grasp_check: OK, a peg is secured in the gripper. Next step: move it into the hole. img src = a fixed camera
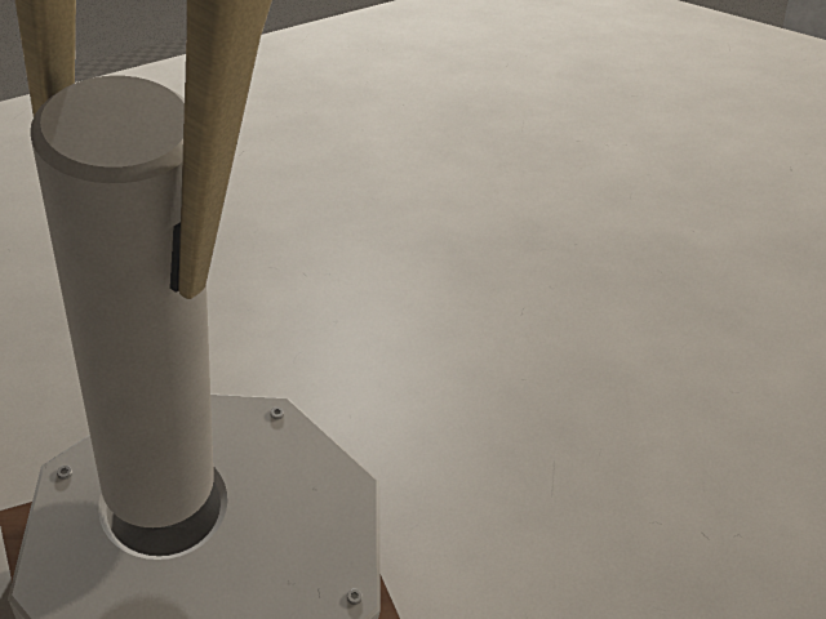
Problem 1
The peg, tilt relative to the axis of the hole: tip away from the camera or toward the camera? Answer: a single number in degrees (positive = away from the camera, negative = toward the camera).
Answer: 0
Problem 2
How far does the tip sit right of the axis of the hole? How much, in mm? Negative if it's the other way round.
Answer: -0.9
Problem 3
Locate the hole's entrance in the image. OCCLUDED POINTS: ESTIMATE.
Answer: (163,501)
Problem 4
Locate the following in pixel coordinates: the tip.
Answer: (158,482)
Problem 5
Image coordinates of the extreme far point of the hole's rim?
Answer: (158,455)
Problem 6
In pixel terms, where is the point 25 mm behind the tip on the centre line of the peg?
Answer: (152,431)
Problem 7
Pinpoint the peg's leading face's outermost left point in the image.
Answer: (109,489)
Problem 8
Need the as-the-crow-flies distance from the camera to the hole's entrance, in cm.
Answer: 30.0 cm
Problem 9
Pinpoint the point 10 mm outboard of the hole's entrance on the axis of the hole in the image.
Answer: (161,483)
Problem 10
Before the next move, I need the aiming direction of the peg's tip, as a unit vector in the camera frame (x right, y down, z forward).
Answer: [-0.13, 0.65, 0.75]
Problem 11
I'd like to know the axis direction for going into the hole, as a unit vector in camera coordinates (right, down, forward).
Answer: [-0.13, 0.65, 0.75]
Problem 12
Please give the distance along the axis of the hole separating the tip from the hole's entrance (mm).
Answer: 11.9
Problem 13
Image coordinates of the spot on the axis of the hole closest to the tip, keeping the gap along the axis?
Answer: (161,479)
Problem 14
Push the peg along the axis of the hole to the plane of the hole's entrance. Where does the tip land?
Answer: (160,504)
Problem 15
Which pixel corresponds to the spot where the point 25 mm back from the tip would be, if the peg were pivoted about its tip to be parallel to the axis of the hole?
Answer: (152,431)
